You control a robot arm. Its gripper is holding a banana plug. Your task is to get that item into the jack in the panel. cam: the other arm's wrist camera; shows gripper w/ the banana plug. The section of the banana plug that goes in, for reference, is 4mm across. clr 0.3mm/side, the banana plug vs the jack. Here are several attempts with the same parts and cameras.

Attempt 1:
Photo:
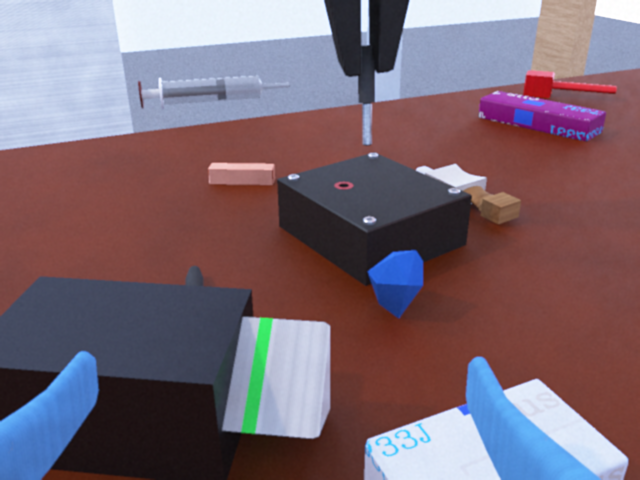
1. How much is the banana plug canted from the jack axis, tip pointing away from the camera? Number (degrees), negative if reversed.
-14
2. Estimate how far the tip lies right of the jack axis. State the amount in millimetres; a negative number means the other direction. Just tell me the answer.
9.9
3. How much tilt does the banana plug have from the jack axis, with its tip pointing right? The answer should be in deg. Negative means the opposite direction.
2
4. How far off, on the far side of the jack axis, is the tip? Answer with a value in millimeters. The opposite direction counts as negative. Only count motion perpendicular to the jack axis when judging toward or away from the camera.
-0.4

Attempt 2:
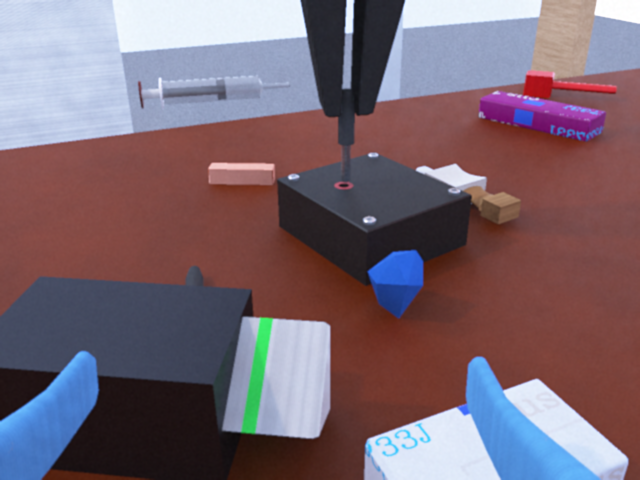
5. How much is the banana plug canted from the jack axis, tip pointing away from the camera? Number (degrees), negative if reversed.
0
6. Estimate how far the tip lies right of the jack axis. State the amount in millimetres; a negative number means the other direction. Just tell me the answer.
0.8
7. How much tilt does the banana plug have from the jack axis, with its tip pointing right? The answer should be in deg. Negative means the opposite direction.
0
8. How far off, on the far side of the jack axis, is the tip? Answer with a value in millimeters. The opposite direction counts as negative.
1.0

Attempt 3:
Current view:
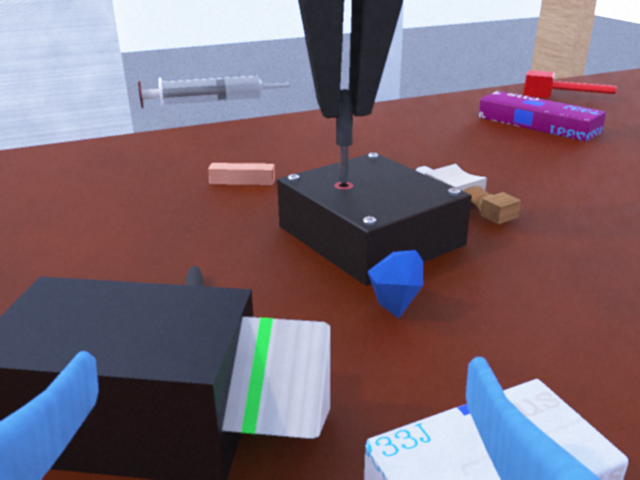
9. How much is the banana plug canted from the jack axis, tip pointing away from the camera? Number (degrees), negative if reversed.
0
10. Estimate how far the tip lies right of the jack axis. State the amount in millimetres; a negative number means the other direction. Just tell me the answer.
0.0
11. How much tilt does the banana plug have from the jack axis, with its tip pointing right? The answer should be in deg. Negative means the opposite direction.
0
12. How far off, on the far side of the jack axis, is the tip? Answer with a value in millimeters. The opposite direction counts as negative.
0.0

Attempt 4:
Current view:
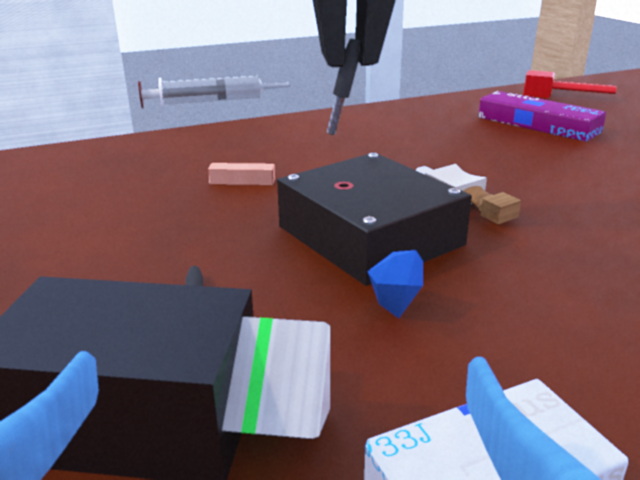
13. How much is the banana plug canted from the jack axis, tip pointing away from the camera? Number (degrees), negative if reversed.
4
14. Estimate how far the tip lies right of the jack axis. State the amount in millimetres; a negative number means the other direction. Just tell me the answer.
-5.8
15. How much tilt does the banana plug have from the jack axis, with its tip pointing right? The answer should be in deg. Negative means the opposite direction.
-14
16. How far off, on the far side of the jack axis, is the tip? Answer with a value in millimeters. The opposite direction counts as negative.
4.6

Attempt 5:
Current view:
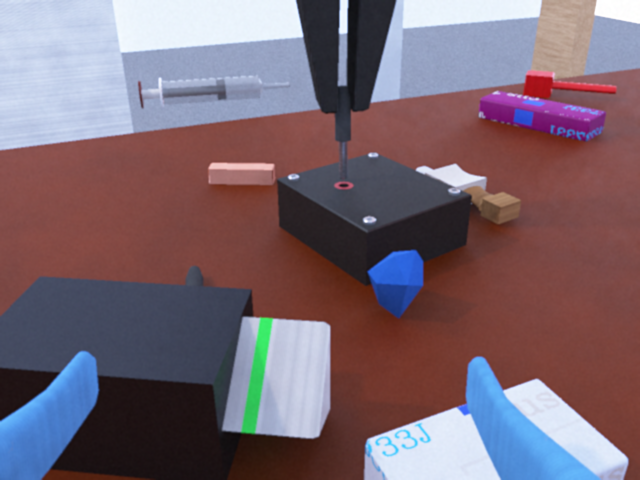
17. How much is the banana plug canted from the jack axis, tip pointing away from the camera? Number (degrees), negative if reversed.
-2
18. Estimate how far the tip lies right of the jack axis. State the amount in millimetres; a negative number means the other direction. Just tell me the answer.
-0.2
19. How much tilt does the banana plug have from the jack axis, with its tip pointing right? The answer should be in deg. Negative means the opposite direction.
1
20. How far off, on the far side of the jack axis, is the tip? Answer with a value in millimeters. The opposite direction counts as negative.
5.0

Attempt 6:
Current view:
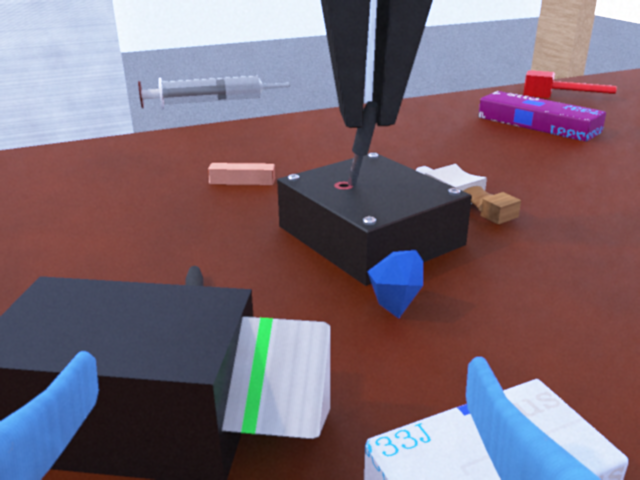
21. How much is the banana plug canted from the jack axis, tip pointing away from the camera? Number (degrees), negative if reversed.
14
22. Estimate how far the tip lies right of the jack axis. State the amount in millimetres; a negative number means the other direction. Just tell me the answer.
3.5
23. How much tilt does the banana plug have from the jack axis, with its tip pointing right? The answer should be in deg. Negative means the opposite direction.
-11
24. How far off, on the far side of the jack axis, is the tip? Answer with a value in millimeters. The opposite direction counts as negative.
0.4

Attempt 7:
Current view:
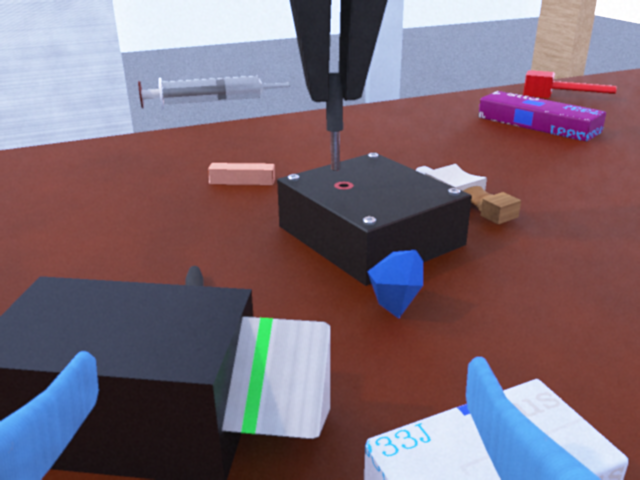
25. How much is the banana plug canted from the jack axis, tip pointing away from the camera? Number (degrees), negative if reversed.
-2
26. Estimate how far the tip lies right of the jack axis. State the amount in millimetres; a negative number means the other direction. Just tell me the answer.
-3.6
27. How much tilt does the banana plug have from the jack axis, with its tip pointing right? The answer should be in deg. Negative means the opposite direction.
1
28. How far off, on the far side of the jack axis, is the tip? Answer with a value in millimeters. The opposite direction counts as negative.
-5.2

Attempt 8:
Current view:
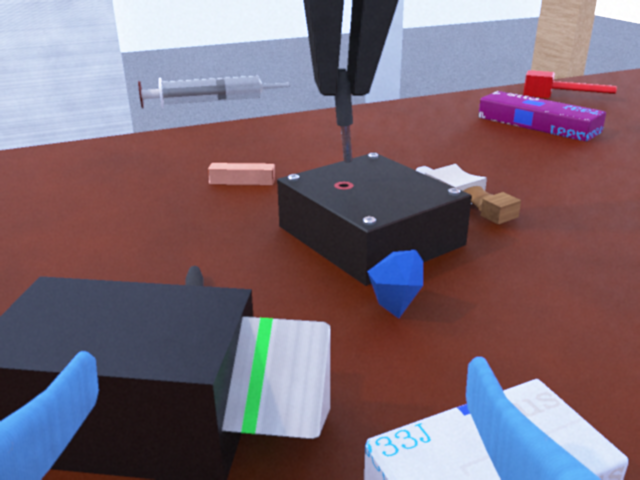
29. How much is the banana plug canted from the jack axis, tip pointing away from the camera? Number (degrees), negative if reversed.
5
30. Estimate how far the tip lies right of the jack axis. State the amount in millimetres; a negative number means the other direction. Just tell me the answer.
1.8
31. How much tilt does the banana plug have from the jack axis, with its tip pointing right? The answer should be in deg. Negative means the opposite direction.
5
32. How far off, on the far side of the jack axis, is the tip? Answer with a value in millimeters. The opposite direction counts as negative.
3.5
